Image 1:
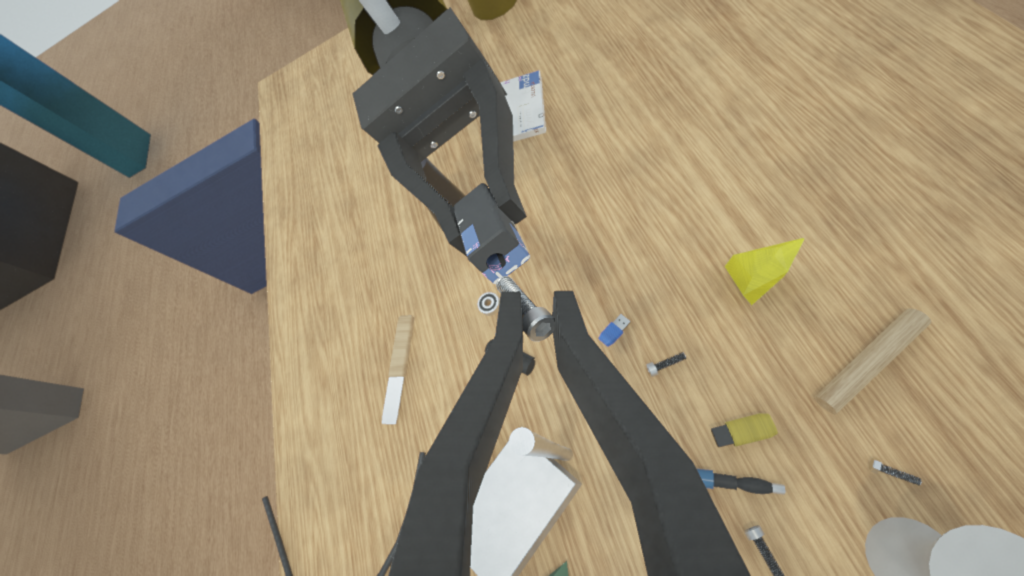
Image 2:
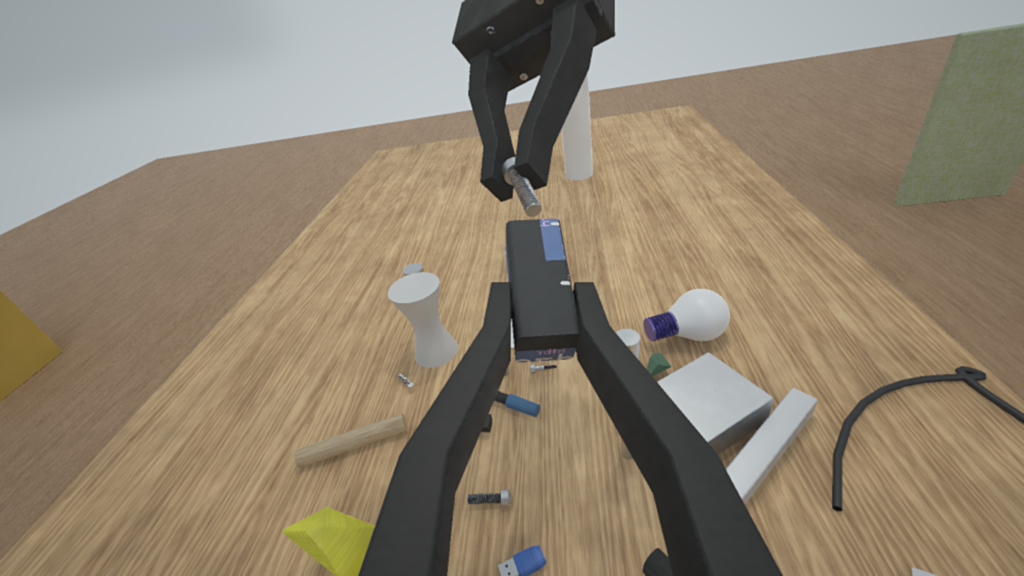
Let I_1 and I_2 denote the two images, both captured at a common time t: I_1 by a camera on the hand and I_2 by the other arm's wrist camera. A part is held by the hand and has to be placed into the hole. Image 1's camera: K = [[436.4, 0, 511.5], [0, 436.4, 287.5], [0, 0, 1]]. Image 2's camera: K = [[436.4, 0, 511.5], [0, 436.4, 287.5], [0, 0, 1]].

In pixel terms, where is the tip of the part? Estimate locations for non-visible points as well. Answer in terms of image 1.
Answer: (503,283)
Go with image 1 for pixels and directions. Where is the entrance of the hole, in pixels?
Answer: (496,262)
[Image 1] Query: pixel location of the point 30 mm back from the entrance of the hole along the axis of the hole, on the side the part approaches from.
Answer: (510,300)
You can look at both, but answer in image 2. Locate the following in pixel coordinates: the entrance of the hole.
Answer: (536,235)
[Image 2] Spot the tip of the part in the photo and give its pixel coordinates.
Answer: (534,210)
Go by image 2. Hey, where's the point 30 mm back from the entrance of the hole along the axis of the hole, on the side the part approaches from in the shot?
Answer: (529,186)
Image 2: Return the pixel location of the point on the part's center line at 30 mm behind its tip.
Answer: (515,172)
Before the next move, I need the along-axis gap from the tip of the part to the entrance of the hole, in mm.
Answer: 15.5 mm
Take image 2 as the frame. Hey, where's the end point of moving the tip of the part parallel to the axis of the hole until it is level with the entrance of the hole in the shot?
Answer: (537,237)
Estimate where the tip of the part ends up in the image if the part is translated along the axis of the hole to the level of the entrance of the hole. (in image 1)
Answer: (496,264)
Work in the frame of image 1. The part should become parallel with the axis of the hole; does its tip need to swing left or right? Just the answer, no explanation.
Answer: right
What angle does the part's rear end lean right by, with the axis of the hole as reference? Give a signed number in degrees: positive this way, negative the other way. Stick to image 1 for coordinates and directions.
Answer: 13
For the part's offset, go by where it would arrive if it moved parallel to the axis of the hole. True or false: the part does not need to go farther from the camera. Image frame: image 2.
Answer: True
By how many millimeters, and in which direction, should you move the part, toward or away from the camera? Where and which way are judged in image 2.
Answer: 1.2 mm toward the camera
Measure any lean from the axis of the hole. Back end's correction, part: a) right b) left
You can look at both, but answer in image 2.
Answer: a
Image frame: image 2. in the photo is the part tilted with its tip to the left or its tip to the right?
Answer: right
